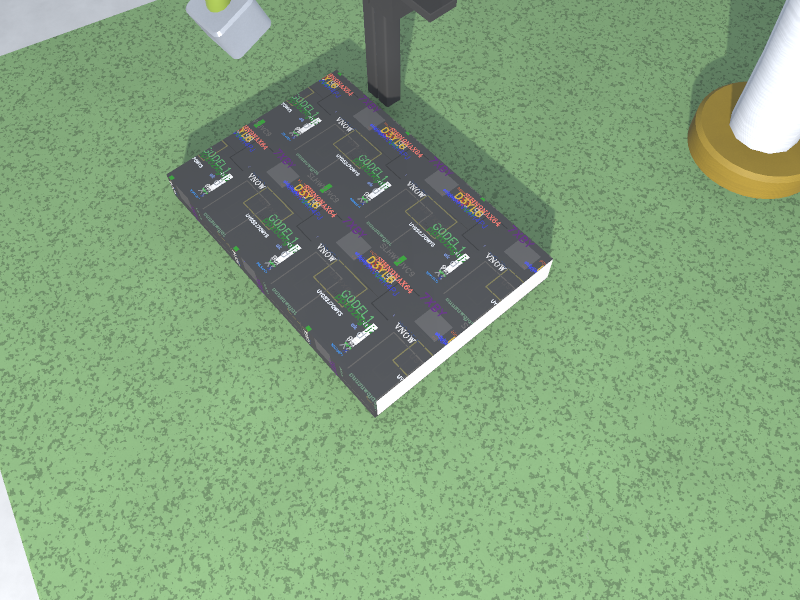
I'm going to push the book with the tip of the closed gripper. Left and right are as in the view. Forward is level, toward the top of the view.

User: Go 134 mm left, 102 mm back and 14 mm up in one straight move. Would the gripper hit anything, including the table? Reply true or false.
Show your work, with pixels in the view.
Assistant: Path of the gripper's tip: [384, 95] to [173, 198]
Height above the table: 5 mm to 19 mm
After 15 mm, a finger hits the book at [362, 108].
Answer: true
